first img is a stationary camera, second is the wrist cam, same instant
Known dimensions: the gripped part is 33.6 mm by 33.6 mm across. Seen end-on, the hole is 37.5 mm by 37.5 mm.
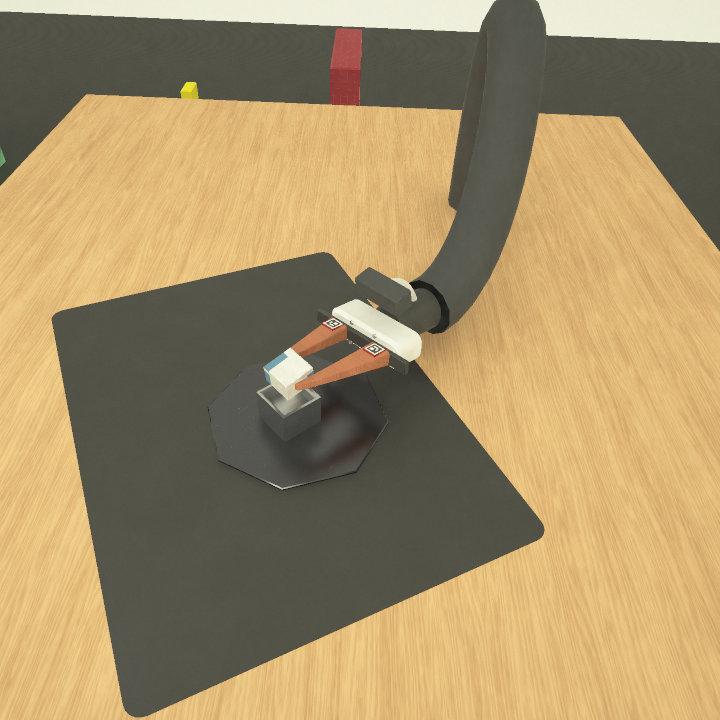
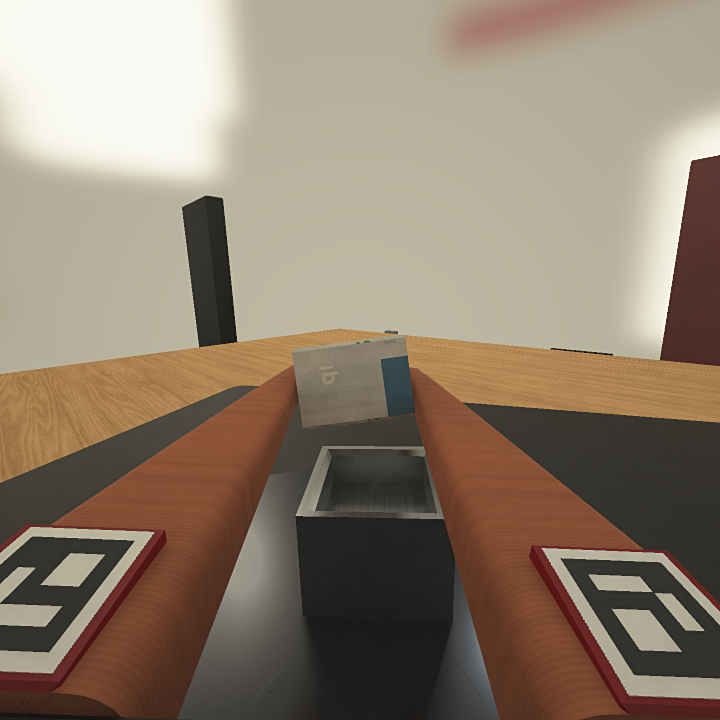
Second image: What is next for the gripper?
Tilt the gripped part's top 7° right and 10° to the near side, pivoting on its bottom. Turn it 4° clockwise, as seen from its top. Move the gripped part 5.2 mm right. Then slide it straight in.
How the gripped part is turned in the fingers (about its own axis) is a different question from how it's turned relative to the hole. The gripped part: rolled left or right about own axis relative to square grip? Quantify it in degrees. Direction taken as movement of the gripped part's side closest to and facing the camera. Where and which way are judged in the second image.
1° left
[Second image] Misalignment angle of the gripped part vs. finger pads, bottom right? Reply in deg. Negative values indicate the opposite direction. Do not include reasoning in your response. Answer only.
+10
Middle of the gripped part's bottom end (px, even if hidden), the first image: (290, 381)
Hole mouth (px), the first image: (288, 394)
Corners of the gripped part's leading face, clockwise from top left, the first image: (267, 380), (292, 362), (313, 381), (288, 400)
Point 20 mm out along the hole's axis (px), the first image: (287, 380)
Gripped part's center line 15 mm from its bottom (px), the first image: (289, 372)
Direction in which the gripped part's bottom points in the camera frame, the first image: [0.01, 0.59, 0.80]
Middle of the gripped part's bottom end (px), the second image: (360, 412)
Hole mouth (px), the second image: (376, 475)
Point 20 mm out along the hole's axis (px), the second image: (375, 422)
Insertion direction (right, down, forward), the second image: [0.03, 0.98, 0.21]
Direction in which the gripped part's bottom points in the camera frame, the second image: [0.14, 0.99, 0.04]
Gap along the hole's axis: 23.4 mm
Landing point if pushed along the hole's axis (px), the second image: (361, 474)
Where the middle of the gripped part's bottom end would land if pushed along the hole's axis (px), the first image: (291, 397)
